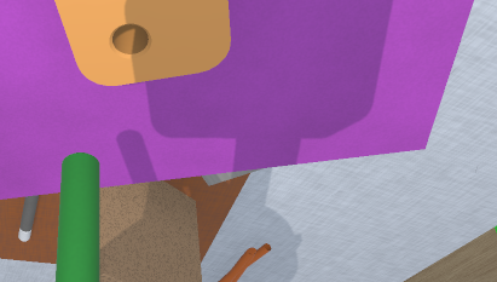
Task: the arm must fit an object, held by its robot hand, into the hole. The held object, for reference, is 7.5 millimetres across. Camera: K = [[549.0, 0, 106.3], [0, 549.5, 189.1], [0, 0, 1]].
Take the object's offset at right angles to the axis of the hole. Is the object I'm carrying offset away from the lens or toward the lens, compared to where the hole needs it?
It's offset away from the lens.
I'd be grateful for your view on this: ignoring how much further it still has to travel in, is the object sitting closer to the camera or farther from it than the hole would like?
farther
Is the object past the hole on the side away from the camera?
Yes
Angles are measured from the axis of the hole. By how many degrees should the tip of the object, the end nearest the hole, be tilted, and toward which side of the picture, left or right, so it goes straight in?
2° to the right
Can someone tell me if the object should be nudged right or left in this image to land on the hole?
It should be nudged right.
